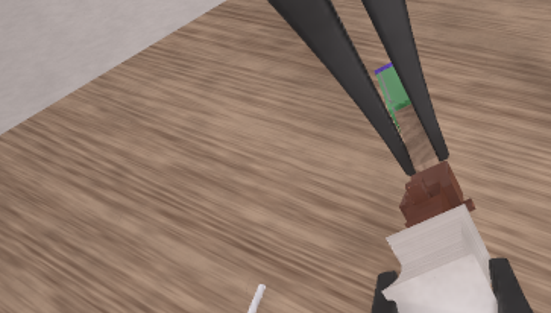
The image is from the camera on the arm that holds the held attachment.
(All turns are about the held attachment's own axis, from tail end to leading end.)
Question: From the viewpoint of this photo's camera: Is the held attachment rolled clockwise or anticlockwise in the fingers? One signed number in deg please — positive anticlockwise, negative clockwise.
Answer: 18.5

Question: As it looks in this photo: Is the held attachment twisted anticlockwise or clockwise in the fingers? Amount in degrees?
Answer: 18.5° anticlockwise

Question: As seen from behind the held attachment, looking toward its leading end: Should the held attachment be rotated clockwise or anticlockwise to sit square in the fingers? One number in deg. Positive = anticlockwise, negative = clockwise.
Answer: -18.5

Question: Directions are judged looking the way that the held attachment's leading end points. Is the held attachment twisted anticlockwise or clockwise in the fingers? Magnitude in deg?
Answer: 18.5° anticlockwise
